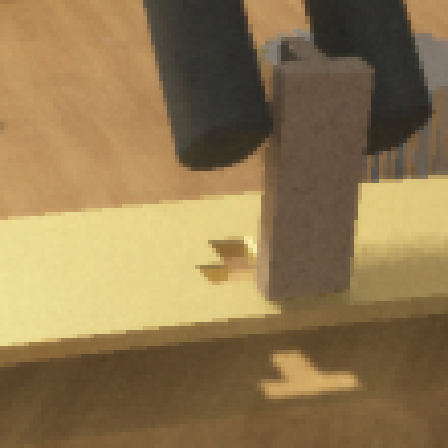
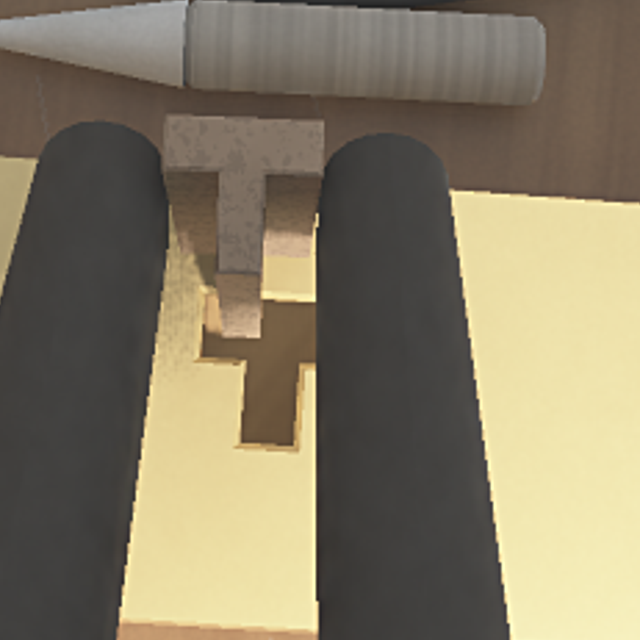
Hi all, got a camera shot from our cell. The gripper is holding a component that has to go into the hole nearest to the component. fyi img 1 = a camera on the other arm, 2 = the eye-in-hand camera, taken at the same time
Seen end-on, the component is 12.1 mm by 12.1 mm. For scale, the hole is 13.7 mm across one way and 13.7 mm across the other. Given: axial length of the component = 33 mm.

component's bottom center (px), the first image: (290, 276)
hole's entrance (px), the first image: (244, 258)
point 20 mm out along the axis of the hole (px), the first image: (250, 122)
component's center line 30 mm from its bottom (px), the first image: (309, 72)
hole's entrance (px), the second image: (272, 371)
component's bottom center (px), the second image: (244, 273)
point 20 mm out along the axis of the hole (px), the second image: (273, 364)
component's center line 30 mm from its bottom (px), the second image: (241, 202)
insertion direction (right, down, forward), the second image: [-0.06, 0.11, 0.99]
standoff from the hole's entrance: 0.7 mm
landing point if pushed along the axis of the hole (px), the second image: (244, 274)
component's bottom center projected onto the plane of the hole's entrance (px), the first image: (290, 281)
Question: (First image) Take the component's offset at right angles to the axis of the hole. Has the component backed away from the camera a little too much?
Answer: No
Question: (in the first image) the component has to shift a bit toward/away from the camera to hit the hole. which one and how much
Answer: away, 7.0 mm
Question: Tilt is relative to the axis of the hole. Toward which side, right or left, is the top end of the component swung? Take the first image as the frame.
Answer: right
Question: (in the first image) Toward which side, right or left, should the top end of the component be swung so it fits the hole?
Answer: left
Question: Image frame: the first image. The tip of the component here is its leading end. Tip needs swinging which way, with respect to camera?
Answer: Toward the camera.
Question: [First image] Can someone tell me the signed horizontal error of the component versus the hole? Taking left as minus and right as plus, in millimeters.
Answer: +6.3 mm
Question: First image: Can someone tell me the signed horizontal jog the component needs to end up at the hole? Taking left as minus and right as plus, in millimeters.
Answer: -6.3 mm
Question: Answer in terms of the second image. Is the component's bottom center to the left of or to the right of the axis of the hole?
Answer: left
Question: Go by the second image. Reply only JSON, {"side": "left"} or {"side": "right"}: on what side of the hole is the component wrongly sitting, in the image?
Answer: {"side": "left"}
